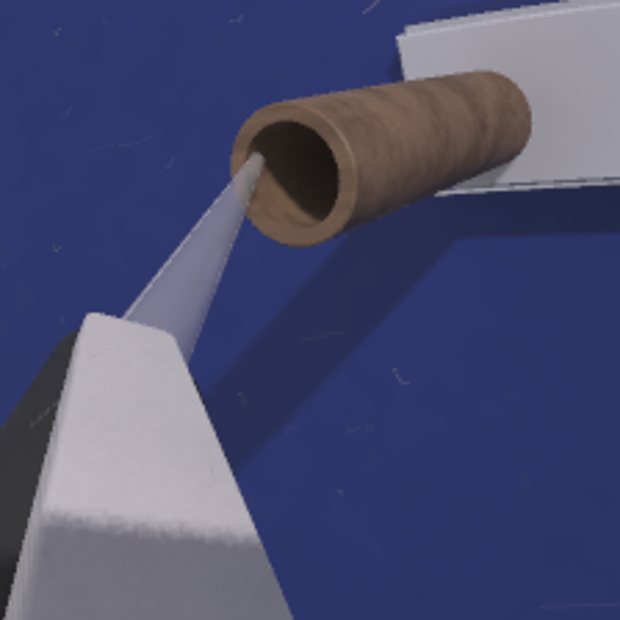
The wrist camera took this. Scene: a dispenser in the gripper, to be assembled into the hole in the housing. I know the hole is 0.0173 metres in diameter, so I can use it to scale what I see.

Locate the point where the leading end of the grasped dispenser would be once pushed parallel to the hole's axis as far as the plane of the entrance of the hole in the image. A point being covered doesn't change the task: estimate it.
(260, 158)
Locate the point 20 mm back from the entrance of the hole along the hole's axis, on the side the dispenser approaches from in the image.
(214, 199)
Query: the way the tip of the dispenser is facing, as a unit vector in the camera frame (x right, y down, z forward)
[0.37, -0.66, 0.66]
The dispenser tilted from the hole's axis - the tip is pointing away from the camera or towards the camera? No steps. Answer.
Away
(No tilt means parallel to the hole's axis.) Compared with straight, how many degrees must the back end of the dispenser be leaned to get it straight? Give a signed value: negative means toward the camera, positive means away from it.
+10.3°
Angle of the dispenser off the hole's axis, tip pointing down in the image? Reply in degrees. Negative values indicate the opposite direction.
-22.2
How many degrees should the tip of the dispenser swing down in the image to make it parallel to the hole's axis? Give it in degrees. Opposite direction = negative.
22.2
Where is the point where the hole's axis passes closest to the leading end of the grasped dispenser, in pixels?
(288, 176)
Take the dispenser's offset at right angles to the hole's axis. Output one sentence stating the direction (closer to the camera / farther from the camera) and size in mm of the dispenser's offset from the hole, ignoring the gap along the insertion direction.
The dispenser is 4.5 mm farther from the camera.
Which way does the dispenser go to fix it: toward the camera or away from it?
Toward the camera, 4.5 mm.
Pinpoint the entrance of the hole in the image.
(290, 175)
